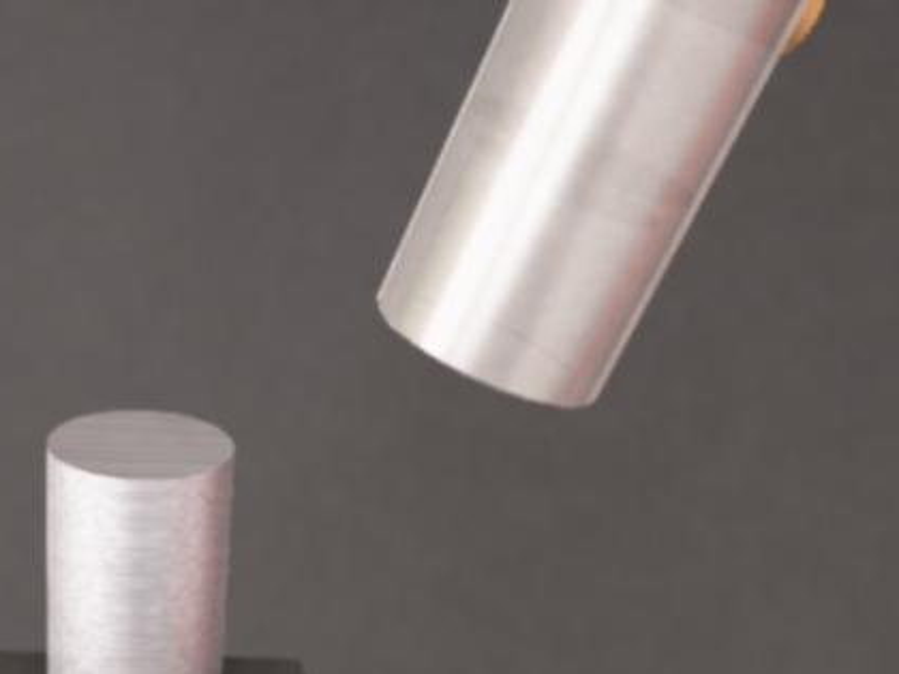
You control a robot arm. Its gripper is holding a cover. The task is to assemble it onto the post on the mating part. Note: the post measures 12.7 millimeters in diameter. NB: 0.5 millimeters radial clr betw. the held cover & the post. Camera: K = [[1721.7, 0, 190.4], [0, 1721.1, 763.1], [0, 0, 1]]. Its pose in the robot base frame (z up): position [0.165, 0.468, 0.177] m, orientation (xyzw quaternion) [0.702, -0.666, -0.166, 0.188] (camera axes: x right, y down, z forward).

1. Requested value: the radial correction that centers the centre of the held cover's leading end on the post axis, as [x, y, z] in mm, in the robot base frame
[-1.0, 24.3, 9.3]
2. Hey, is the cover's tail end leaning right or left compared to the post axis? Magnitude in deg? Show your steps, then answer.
Leading end at [485, 348]
20 mm back along its center line: [621, 71]
If it were straight, that would be at [525, 49]
The difference has a component of 99.1 px right
At about 15.5 px/mm, that's 99.1 / 15.5 = 6.4 mm
Its tail end leans asin(6.4 / 20) = 19° that way, so its leading end points left
Final answer: 19° right
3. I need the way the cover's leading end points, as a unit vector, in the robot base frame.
[-0.95, 0.30, -0.08]
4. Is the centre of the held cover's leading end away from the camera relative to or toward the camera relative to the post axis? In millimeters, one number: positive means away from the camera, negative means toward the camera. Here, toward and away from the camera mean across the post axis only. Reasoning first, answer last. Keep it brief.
Leading end at [485, 348], post at [140, 444]
Gap along the axis ≈ 4.3 mm
Pushed straight on, it lands at [477, 406]
Its miss has a component of 61.0 px away from the camera
Scale that way ≈ 5.15 px/mm
Offset = 61.0 / 5.15 = 11.8 mm
Final answer: 11.8
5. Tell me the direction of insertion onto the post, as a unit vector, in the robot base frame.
[-1.00, -0.02, -0.05]
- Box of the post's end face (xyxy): [47, 410, 233, 480]
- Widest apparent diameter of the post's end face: 187 px
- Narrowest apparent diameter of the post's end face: 70 px
